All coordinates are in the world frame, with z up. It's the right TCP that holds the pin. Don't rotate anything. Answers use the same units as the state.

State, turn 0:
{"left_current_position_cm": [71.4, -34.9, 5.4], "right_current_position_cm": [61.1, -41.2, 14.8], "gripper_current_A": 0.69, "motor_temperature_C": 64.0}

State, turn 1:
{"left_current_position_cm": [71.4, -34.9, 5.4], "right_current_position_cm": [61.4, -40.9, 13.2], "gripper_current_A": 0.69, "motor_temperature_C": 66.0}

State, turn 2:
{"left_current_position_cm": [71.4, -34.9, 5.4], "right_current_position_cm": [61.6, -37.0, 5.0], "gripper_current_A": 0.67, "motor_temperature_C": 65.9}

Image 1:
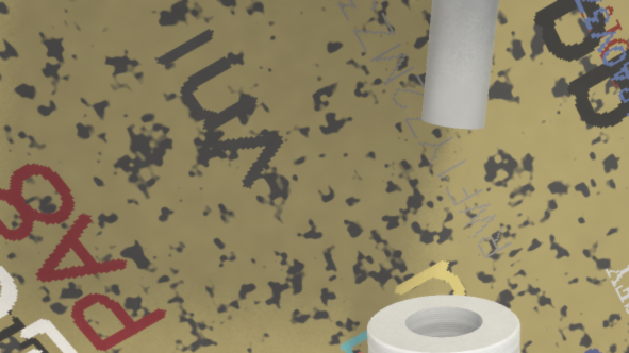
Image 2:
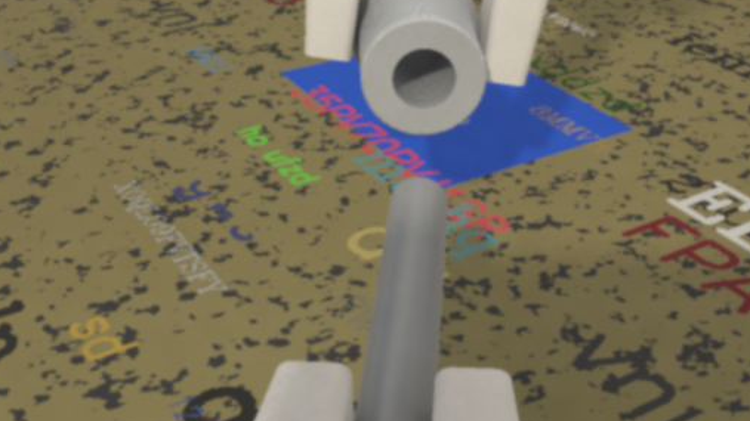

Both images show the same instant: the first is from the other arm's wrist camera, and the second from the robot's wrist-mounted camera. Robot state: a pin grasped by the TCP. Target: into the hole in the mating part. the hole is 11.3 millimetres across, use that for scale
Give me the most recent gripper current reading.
0.67 A

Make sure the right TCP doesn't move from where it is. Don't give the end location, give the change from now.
[0.0, 0.0, 0.0]
